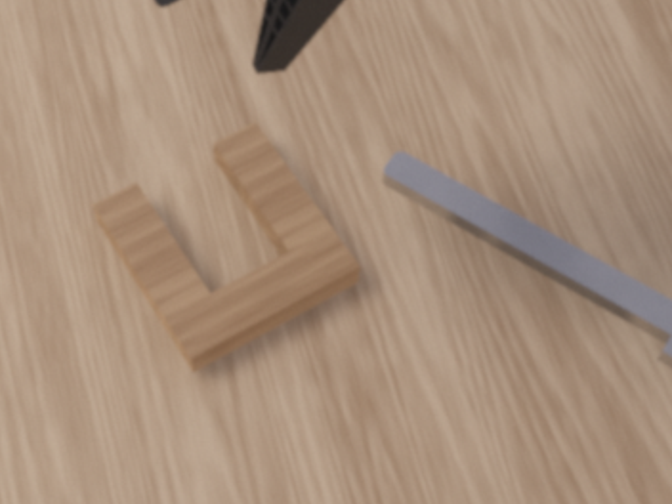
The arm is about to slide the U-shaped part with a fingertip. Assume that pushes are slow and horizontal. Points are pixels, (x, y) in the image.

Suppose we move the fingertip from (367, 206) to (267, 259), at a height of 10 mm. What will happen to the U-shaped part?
It slides, and turns clockwise by about 10° (seen from above).
